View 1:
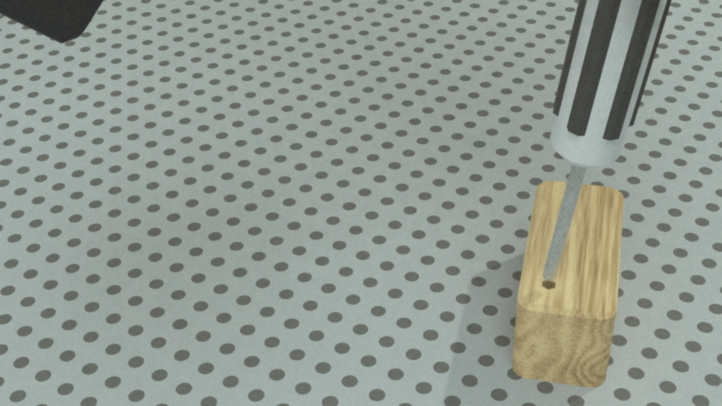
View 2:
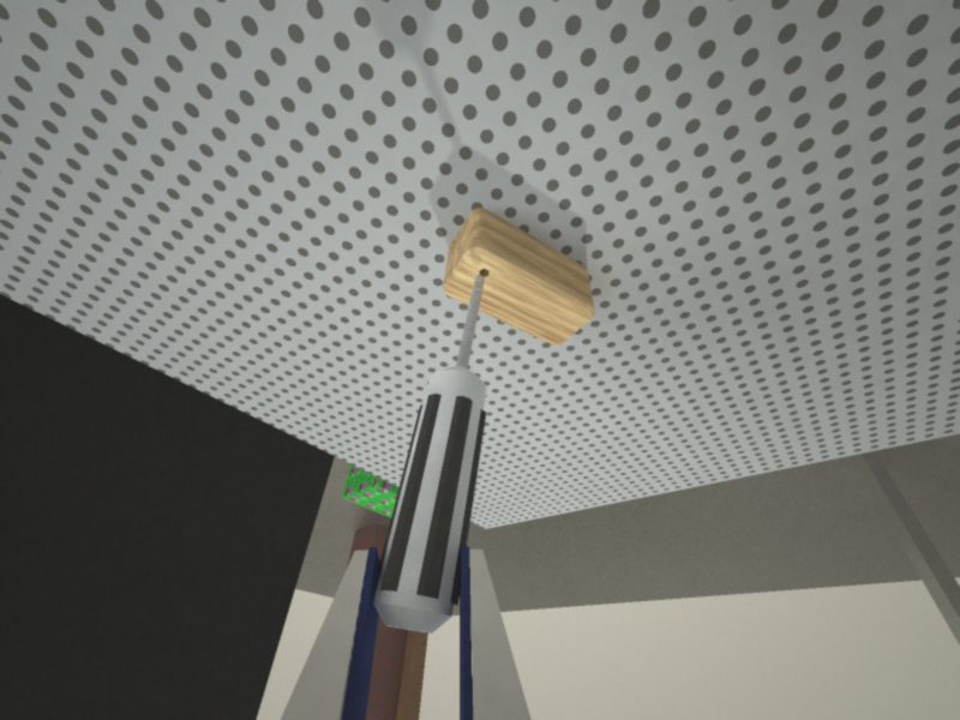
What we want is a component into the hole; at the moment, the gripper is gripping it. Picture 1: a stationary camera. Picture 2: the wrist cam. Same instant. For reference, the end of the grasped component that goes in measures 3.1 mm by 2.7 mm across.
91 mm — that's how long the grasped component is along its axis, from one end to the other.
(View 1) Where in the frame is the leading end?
(548, 277)
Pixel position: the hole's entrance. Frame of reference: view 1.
(548, 284)
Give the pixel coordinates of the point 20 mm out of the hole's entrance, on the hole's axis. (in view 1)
(555, 217)
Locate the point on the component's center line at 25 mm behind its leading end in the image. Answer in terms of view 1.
(571, 195)
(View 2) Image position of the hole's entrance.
(484, 272)
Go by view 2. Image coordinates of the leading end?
(479, 277)
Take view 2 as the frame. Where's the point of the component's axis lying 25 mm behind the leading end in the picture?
(467, 341)
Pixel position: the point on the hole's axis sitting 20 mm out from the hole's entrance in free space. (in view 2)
(481, 317)
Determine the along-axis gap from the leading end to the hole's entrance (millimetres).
3.6 mm
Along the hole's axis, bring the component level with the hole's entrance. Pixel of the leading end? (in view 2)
(480, 270)
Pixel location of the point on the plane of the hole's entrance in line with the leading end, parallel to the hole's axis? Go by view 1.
(547, 288)
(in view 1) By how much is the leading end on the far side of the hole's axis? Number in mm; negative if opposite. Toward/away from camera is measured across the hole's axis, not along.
-1.5
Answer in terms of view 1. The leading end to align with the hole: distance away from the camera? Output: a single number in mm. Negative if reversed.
1.5
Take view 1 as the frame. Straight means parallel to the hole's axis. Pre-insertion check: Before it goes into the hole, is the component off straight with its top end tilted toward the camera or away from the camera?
Its top end is tilted 2° toward the camera.
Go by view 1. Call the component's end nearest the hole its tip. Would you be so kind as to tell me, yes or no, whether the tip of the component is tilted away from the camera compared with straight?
Yes
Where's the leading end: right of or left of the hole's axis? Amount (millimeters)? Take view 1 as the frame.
left, 0.1 mm
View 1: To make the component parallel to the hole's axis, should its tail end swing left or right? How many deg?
left, 7°
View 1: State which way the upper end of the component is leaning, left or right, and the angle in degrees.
Right, 7 degrees
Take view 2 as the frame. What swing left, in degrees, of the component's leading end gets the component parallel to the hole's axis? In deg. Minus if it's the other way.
5
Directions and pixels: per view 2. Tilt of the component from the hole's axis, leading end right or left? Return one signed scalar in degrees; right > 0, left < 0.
5
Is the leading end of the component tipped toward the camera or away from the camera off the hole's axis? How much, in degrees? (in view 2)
toward, 5°
